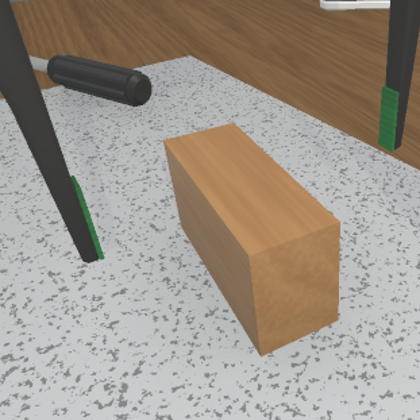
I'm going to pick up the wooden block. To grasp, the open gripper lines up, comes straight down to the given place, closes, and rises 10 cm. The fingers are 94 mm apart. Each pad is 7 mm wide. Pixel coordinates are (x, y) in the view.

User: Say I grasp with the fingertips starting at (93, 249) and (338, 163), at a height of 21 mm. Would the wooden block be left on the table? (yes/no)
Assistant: no
